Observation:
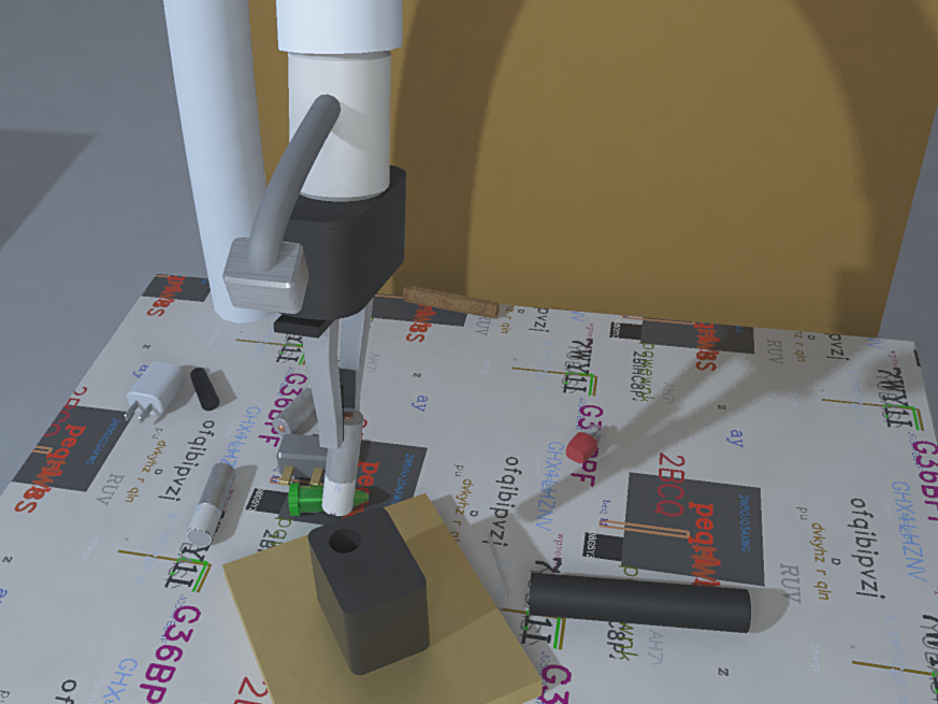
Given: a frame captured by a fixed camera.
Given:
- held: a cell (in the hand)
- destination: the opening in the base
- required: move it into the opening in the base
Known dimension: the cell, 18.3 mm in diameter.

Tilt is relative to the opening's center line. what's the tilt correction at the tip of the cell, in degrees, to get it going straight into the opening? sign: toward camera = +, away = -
-6°
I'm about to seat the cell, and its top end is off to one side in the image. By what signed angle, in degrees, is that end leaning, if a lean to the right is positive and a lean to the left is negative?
11°
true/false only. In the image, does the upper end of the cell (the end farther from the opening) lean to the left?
false
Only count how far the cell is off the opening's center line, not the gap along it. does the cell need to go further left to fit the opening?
no
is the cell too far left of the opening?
yes
